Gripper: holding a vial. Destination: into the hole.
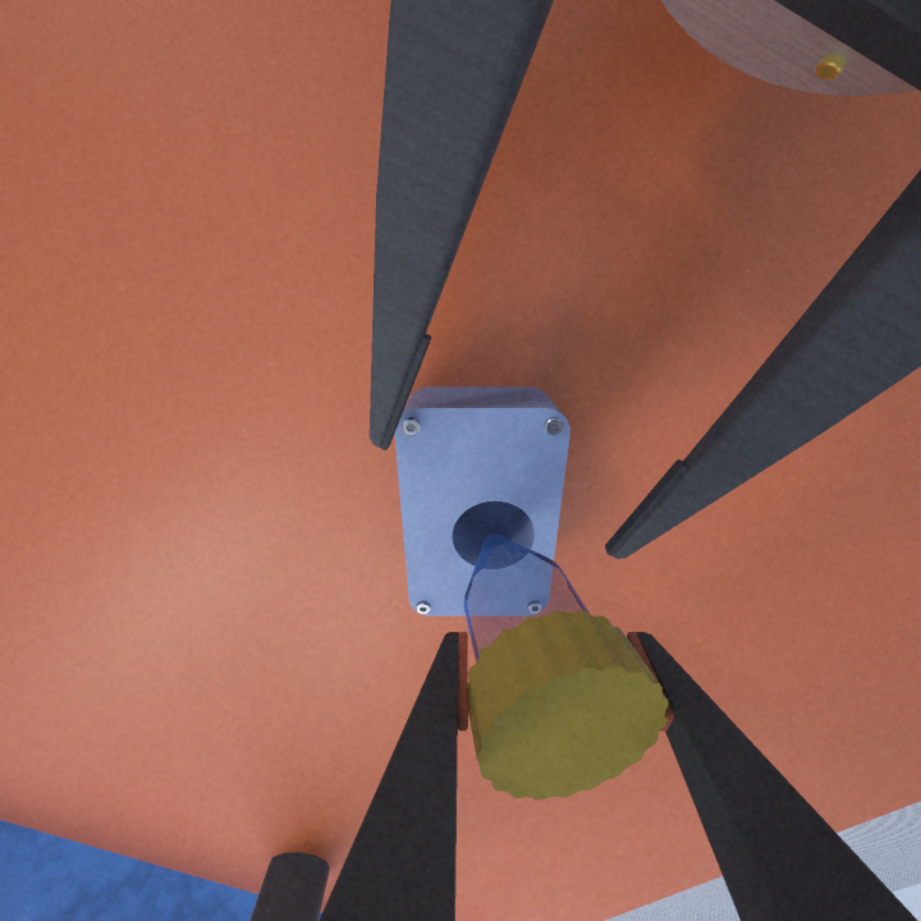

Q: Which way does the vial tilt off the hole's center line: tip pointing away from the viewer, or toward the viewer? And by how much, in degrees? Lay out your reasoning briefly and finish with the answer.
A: If it were straight, the vial would be seen about 37° from end-on
It's seen about 37° from end-on
Its back end leans 37 - 37 = 0°
Answer: 0°

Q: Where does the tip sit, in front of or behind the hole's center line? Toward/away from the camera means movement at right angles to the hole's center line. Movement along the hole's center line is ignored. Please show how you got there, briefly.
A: Tip at [493, 543], hole at [493, 536]
Gap along the axis ≈ 8.0 mm
Pushed straight in, it lands at [492, 529]
Its miss has a component of 7.5 px toward the viewer
Scale that way ≈ 2.34 px/mm
Offset = 7.5 / 2.34 = 3.2 mm
Answer: in front

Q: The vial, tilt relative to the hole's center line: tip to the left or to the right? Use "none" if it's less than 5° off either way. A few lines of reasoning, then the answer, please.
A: Tip at [493, 543]
50 mm back along its center line: [549, 677]
If it were straight, that would be at [511, 687]
The difference has a component of 38.8 px to the right
At about 4.77 px/mm, that's 38.8 / 4.77 = 8.1 mm
Its back end leans asin(8.1 / 50) = 9° that way, so its tip points to the left
Answer: left
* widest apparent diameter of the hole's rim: 82 px
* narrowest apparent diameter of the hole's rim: 68 px
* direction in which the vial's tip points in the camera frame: [-0.16, -0.38, 0.91]
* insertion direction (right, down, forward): [0.00, -0.43, 0.90]
